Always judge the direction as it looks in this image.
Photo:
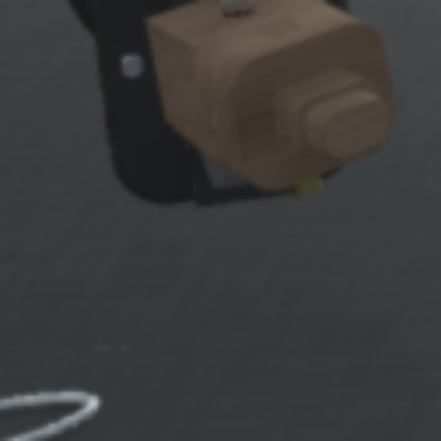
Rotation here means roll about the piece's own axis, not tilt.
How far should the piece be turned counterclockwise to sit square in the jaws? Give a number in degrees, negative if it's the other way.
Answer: -5
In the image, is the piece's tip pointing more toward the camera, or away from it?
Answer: toward
